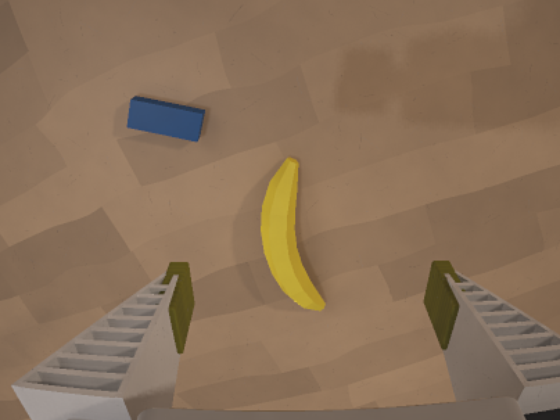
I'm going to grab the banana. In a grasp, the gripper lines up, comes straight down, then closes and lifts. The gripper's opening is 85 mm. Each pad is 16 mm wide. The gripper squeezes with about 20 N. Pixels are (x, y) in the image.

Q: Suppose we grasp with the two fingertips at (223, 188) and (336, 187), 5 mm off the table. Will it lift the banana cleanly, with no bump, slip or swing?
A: Yes
